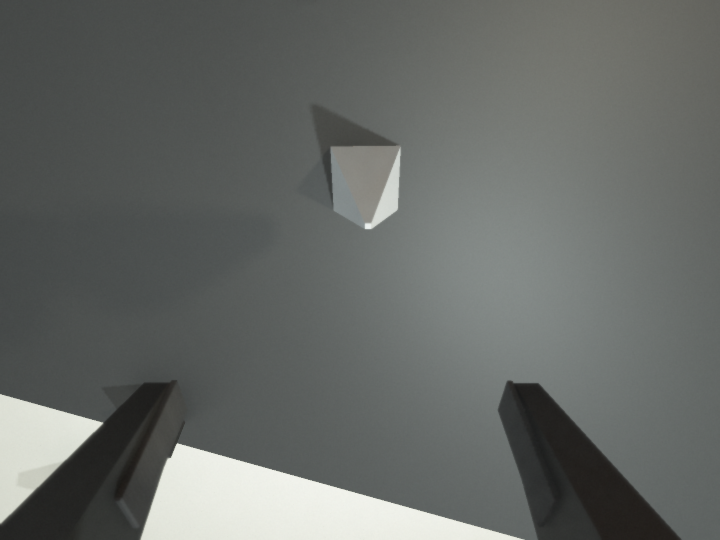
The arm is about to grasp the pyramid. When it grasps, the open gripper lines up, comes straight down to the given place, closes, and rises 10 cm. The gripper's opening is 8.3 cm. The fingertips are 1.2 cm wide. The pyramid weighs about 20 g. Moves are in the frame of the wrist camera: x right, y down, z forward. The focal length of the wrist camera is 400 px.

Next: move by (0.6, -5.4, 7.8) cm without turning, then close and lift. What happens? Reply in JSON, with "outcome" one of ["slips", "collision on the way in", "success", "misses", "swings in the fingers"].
{"outcome": "success"}

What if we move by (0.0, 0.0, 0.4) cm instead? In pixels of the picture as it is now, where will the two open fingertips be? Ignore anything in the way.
(189, 390) and (496, 390)

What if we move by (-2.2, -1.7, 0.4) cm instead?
(108, 326) and (415, 327)

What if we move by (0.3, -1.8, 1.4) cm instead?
(212, 318) and (493, 319)

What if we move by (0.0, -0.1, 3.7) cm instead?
(229, 359) and (464, 360)

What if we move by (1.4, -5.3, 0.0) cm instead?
(239, 191) and (556, 193)

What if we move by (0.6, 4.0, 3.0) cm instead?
(242, 485) and (489, 484)

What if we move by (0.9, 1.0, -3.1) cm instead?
(156, 506) and (610, 505)

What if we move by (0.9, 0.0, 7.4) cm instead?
(277, 342) and (464, 343)
